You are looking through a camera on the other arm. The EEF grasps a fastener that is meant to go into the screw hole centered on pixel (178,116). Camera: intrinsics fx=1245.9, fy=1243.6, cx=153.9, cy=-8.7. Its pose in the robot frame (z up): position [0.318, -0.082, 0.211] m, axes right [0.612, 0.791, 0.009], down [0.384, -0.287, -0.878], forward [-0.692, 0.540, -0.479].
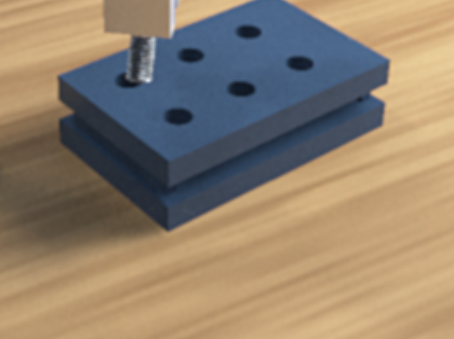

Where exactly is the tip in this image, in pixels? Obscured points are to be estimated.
x=138, y=78
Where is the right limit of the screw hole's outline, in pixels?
x=193, y=116
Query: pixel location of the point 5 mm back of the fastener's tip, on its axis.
x=140, y=57
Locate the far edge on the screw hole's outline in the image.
x=177, y=107
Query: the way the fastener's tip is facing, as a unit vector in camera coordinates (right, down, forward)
[-0.11, 0.96, 0.25]
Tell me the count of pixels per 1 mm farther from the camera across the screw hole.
2.5
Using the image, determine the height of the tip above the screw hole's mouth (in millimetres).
9.2 mm
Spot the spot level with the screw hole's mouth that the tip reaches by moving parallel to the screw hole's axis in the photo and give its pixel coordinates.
x=138, y=112
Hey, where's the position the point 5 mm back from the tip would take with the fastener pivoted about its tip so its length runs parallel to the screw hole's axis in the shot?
x=138, y=59
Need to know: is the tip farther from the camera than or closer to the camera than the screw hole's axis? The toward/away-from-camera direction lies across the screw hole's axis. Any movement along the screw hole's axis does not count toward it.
farther
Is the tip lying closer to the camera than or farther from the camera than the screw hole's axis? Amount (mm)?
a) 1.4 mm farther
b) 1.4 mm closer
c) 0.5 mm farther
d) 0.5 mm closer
a
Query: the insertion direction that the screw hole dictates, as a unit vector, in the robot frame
[0.00, 0.00, -1.00]
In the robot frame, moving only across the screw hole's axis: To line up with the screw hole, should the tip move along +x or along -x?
+x
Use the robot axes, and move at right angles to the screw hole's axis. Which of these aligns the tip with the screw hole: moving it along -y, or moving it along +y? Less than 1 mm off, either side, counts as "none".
+y
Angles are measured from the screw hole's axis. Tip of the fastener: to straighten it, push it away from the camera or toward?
Away
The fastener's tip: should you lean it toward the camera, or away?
away
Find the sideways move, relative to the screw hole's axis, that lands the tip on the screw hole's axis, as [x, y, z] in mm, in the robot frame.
[6.7, 6.2, 0.0]
